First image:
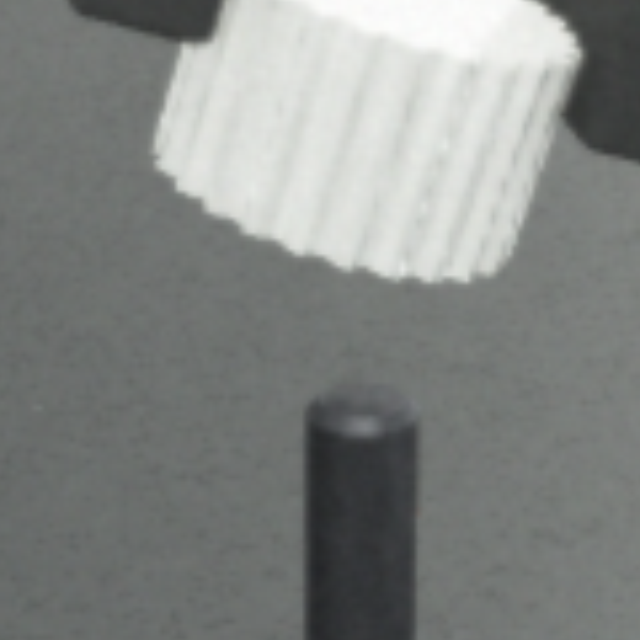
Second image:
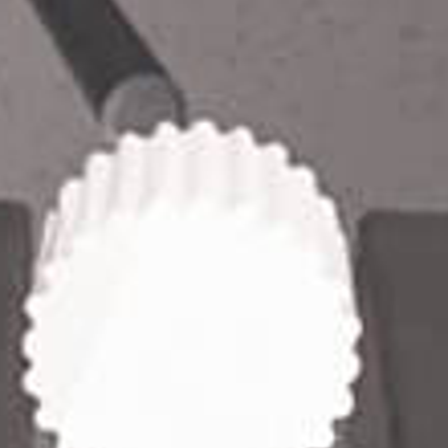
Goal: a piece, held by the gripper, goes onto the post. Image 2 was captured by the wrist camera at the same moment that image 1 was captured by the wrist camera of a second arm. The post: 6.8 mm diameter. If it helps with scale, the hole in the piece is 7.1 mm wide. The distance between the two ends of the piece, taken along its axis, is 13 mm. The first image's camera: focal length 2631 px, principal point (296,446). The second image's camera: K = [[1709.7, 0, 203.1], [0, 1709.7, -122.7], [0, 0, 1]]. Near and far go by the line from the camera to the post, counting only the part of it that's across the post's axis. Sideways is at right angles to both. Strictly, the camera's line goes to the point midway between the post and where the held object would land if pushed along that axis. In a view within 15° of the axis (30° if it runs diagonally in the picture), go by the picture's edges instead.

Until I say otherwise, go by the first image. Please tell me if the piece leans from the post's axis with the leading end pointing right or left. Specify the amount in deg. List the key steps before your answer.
Leading end at (331,198)
10 mm back along its center line: (382,44)
If it were straight, that would be at (332,36)
The difference has a component of 50.2 px right
At about 17.02 px/mm, that's 50.2 / 17.02 = 2.9 mm
Its back end leans asin(2.9 / 10) = 17° that way, so its leading end points left
So: left, 17°
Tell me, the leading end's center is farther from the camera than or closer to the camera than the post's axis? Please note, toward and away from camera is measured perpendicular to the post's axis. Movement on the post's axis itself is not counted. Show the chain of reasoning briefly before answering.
The first image: leading end at (331,198), post at (362,399)
The second image: leading end at (192,264), post at (147,118)
Let g be the gap along the axis, d the offset away from the first image's camera, and s the offset to the right in the first image
s ≈ -1.9 mm
In the first image it looks 12.1 mm out along the axis: 0.92 g + 0.4 d = 12.1
In the second image it looks -3.0 mm across the axis (right is positive): -0.62 d - 0.78 s = -3.0
Solving: g = 10.0 mm, d = 7.2 mm
So: farther
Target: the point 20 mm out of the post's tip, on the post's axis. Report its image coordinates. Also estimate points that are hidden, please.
(365,73)
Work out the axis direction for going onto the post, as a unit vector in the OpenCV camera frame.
[0.00, 0.91, 0.42]
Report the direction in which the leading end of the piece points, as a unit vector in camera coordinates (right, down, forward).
[-0.29, 0.87, 0.41]
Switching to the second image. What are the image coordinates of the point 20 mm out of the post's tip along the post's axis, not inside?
(223,235)
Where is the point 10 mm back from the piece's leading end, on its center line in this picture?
(190,330)
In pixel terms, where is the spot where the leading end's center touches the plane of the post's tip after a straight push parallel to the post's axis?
(157,205)
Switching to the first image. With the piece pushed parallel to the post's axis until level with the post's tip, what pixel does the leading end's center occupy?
(331,352)
